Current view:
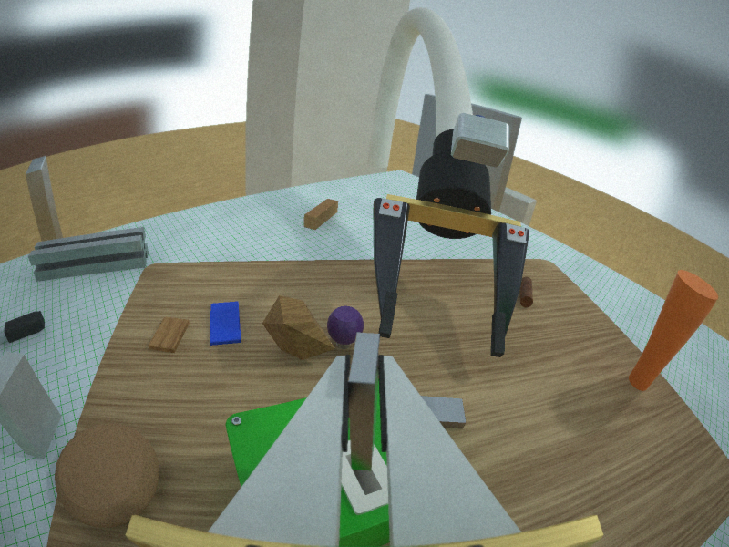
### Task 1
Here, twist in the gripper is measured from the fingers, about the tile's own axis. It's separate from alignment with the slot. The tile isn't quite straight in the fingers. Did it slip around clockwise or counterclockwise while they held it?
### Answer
It slipped around clockwise, 5.7 degrees.
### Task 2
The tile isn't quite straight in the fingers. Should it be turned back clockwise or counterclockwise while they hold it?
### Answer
It should be turned back counterclockwise, 5.7 degrees.
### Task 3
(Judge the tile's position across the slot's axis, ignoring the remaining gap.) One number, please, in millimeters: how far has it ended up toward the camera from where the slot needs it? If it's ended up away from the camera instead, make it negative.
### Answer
+1.3 mm
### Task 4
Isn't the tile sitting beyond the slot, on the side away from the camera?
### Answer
No
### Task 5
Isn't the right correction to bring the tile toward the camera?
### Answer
No
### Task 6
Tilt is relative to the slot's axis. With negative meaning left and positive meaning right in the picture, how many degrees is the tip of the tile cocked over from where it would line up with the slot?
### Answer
6.0°
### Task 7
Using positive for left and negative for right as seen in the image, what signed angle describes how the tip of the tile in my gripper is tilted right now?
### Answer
-6.0°
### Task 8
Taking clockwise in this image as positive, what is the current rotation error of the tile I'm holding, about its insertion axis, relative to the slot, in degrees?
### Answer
+30.5°
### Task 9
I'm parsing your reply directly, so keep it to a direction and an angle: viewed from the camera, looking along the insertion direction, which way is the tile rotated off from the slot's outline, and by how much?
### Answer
clockwise 30.5°
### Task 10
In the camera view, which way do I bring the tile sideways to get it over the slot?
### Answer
To the right
